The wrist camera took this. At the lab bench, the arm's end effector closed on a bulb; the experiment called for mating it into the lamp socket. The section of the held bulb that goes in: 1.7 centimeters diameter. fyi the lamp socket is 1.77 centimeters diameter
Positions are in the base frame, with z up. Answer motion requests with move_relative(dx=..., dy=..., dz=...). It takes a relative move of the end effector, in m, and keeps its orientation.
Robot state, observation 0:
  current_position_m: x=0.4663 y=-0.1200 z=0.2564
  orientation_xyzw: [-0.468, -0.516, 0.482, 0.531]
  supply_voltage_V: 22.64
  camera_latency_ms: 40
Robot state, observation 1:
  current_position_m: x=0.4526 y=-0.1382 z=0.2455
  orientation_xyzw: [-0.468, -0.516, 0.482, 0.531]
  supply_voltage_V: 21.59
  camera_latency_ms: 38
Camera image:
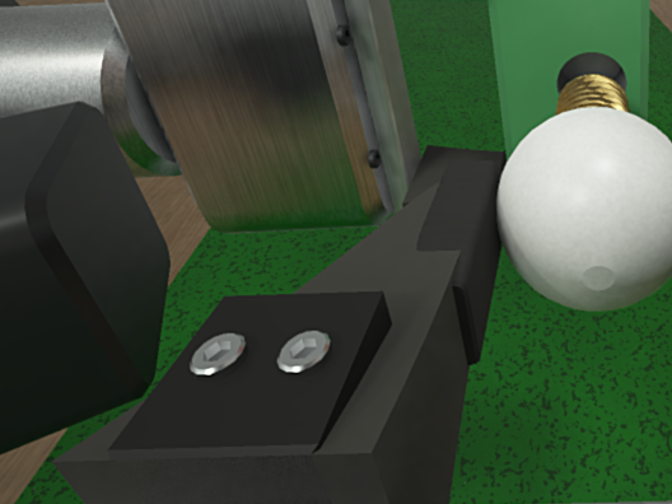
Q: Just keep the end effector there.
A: move_relative(dx=0.0000, dy=0.0000, dz=0.0000)

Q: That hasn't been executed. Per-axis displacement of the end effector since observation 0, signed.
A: x=-0.0137 y=-0.0182 z=-0.0109
